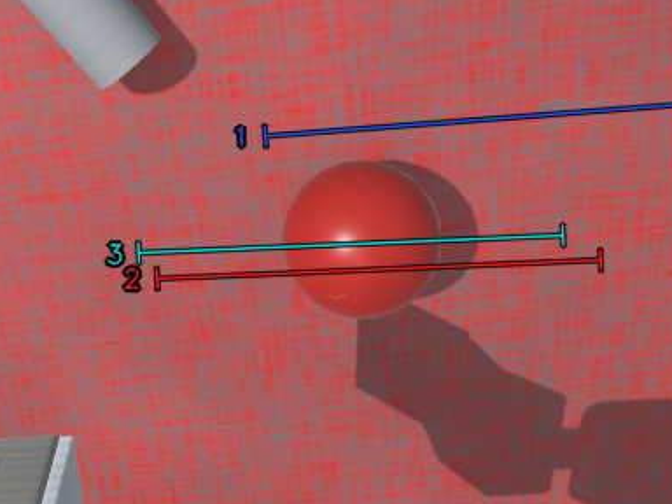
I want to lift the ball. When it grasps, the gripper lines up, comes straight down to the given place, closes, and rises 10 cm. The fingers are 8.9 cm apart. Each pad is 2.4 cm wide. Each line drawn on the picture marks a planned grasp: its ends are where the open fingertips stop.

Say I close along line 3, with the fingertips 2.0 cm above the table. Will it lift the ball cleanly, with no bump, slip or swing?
Yes
